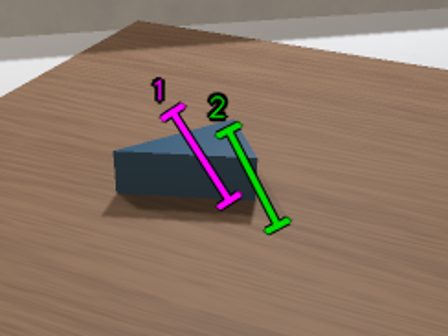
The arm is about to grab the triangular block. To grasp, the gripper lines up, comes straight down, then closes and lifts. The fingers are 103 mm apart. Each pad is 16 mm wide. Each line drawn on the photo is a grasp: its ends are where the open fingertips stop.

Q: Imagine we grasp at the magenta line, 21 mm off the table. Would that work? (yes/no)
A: yes
